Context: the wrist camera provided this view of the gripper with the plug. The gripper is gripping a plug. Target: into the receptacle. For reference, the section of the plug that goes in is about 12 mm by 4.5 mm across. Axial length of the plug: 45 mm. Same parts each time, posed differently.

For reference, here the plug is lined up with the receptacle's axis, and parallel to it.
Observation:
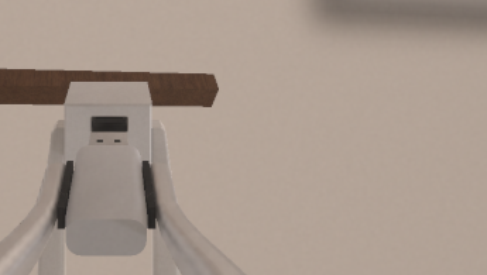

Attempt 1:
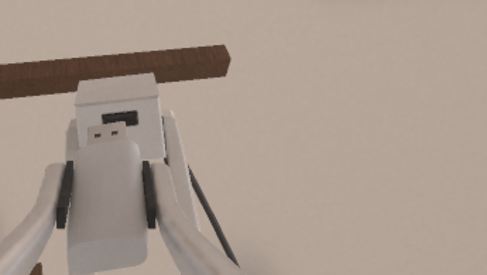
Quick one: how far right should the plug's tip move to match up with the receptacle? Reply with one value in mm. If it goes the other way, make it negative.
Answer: 4.2

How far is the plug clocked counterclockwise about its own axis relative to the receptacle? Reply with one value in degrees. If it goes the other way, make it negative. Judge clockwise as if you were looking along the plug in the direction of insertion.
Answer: 3
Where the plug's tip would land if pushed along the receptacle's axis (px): [108, 109]

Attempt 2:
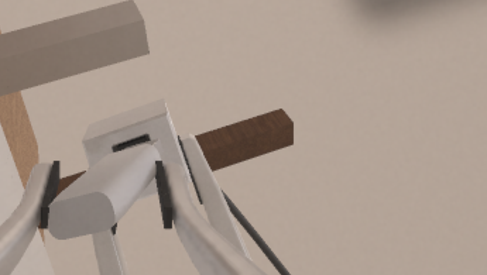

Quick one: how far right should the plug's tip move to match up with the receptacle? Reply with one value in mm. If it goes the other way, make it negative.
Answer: -4.0

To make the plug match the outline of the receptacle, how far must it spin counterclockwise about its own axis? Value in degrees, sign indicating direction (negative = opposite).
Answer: -1
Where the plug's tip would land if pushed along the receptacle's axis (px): [144, 143]

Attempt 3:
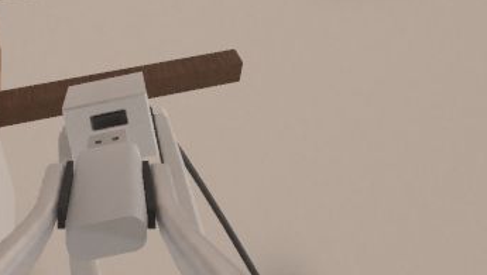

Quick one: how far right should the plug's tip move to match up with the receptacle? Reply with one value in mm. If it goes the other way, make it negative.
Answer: 0.0

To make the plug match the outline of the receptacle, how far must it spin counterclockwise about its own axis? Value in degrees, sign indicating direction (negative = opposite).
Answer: 0
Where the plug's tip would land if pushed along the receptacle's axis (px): [109, 120]

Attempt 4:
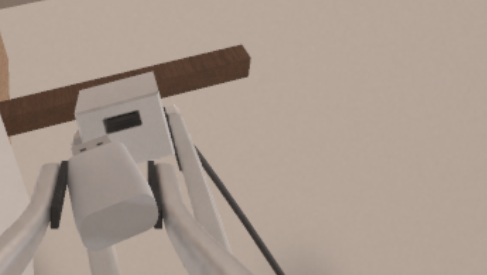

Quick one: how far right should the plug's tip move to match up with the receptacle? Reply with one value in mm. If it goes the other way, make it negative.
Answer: 10.2

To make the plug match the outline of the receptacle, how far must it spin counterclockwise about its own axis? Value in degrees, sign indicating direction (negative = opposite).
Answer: 0
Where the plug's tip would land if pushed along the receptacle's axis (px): [92, 130]

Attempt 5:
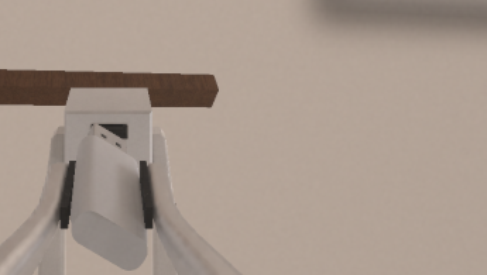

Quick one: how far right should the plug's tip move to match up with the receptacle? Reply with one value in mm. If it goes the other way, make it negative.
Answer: 0.7

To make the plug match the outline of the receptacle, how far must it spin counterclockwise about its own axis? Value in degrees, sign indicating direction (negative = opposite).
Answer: 32
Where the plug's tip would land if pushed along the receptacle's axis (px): [107, 122]

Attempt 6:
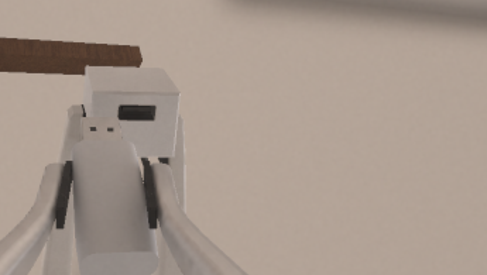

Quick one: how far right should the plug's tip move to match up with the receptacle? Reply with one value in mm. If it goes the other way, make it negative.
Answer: 12.5

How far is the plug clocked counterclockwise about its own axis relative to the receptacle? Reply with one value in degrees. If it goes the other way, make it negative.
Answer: 0
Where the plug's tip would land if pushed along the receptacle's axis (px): [97, 114]

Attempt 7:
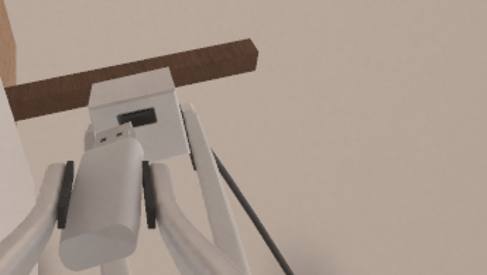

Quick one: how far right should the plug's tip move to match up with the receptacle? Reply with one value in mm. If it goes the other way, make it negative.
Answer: 7.0

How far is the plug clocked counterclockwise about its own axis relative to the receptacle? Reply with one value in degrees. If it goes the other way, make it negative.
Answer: 9
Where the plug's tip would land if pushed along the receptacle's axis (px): [116, 122]
